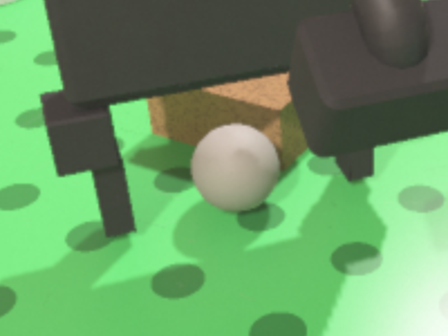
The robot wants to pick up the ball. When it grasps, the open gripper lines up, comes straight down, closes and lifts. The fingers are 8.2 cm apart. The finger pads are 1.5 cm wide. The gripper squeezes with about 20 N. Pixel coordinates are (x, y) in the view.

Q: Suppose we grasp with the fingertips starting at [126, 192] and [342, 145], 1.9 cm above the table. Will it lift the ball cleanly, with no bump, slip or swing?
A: Yes
